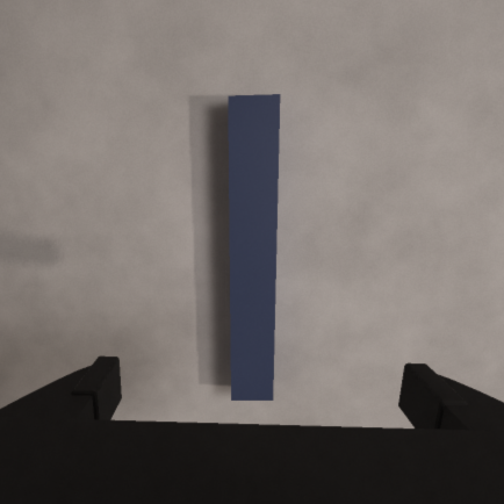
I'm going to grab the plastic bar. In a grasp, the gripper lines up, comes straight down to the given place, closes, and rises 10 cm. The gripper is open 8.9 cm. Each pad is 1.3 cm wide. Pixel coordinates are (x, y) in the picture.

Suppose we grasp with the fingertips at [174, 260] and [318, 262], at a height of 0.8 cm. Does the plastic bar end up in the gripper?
Yes
